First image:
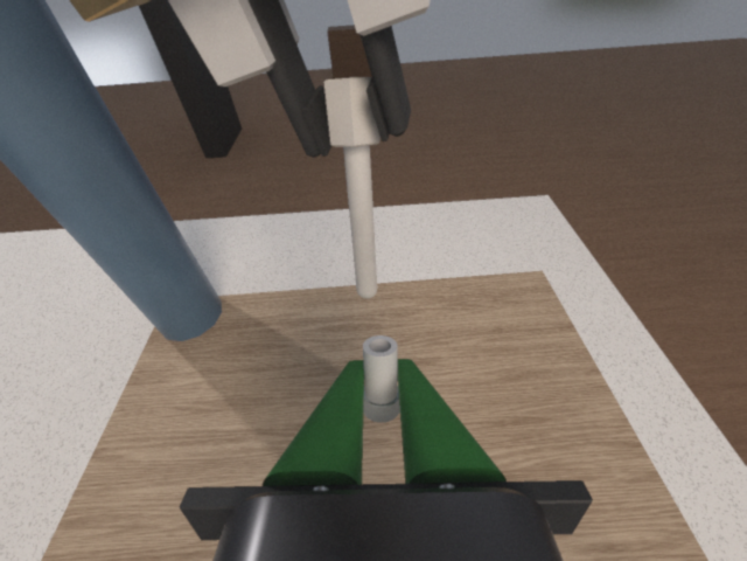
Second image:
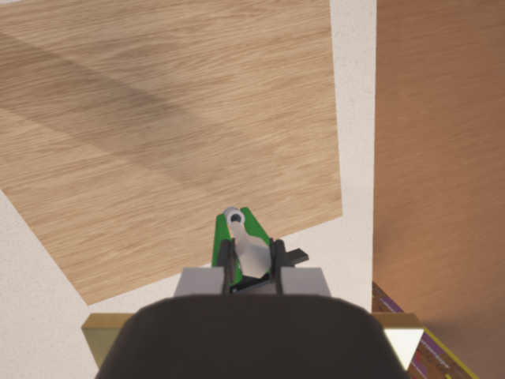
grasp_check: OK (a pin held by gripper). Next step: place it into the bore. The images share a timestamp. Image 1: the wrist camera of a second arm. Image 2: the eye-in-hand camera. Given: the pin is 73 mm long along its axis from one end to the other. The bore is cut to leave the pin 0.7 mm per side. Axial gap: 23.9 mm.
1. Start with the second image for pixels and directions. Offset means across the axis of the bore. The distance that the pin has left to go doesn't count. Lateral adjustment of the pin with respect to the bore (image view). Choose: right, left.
Right
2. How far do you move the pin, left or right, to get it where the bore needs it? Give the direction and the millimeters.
4 mm right
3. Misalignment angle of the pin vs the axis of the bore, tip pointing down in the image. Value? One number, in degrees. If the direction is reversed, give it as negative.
-5
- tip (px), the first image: [367, 296]
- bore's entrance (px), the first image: [380, 345]
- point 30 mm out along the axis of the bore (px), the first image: [378, 281]
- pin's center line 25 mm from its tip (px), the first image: [363, 237]
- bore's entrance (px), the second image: [235, 219]
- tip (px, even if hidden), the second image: [234, 225]
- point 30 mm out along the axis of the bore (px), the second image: [241, 223]
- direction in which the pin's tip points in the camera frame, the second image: [-0.20, -0.11, 0.97]
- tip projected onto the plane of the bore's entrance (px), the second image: [231, 221]
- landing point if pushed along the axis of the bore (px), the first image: [369, 347]
